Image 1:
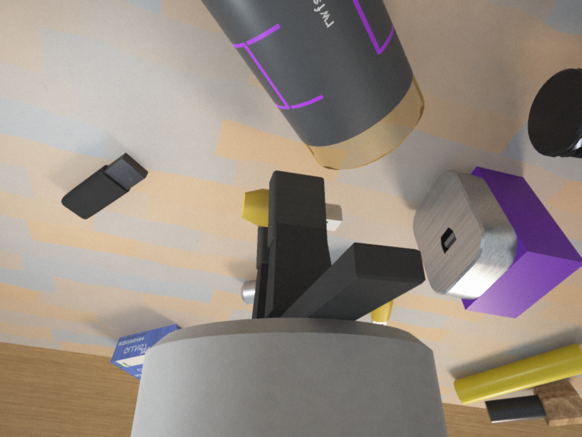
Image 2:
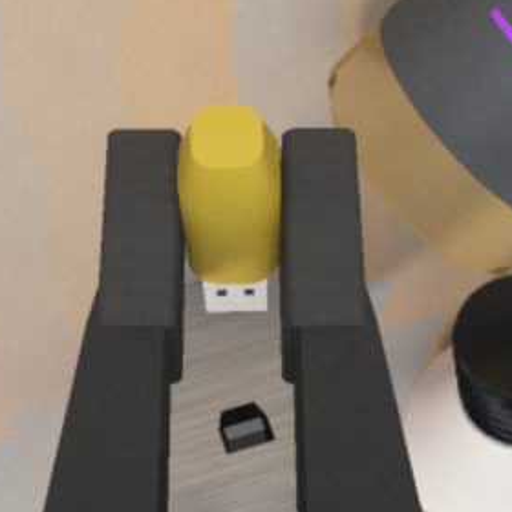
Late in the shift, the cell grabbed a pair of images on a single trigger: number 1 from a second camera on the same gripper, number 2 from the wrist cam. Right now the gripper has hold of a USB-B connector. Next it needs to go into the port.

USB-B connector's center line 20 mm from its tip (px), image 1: (285, 210)

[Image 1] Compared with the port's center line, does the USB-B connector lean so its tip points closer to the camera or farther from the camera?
farther

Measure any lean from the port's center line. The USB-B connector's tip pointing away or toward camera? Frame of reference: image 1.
away
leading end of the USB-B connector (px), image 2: (236, 287)
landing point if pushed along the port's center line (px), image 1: (447, 239)
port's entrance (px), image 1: (447, 239)
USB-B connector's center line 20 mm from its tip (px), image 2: (231, 209)
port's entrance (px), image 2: (244, 426)
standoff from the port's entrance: 44.4 mm
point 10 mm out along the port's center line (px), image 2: (242, 400)
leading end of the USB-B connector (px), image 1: (338, 217)

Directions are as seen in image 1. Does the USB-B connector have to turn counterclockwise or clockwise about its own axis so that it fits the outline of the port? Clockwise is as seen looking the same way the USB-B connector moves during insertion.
counterclockwise

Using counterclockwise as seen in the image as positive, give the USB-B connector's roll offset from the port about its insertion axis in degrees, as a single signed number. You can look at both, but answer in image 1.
-17
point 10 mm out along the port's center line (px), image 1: (423, 234)

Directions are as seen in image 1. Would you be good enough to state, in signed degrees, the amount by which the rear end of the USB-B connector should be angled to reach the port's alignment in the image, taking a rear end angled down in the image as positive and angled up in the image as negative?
-4°

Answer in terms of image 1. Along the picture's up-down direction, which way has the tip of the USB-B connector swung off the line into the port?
Upward
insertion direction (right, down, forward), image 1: [0.97, 0.19, 0.16]
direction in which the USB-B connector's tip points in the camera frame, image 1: [0.97, 0.12, 0.19]
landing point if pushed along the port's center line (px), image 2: (244, 426)
